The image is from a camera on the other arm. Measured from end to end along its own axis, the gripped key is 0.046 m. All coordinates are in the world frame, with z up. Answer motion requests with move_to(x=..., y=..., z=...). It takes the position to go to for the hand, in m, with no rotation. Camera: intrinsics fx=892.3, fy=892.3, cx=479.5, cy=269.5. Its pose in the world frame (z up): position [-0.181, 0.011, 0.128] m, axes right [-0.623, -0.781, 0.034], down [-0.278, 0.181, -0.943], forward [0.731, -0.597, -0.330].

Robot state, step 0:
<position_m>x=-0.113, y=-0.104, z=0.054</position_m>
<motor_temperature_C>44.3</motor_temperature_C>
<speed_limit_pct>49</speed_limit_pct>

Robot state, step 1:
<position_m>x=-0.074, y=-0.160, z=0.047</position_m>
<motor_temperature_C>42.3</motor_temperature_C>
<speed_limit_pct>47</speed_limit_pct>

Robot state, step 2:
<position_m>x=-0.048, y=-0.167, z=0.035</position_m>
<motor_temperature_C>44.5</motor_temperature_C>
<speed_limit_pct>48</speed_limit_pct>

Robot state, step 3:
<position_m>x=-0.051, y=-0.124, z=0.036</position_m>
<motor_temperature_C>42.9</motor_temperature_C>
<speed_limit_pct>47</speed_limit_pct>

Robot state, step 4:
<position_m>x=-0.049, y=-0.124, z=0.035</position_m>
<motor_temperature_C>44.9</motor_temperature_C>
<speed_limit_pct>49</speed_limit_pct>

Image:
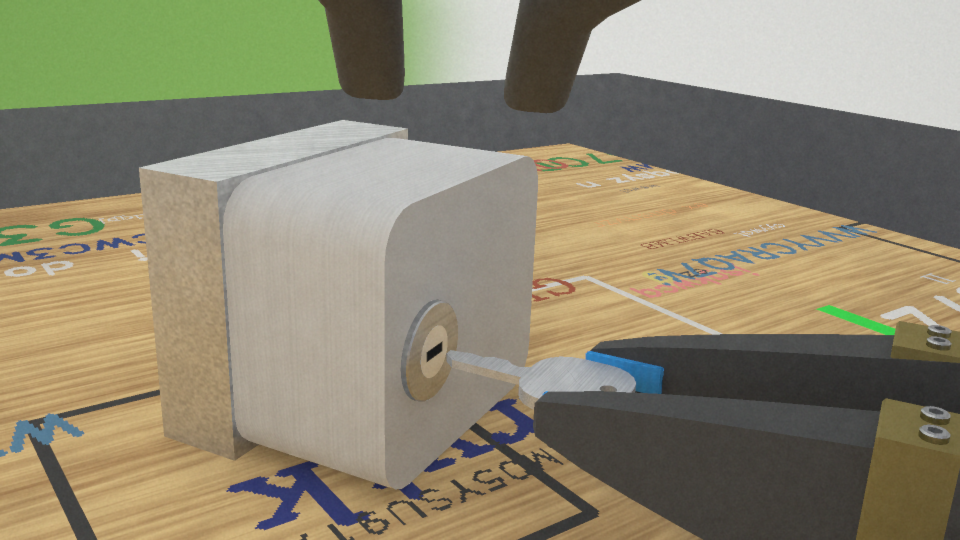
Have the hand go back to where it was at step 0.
move_to(x=-0.113, y=-0.104, z=0.054)
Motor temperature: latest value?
44.9 C
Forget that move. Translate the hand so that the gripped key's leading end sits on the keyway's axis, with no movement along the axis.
move_to(x=-0.049, y=-0.124, z=0.035)
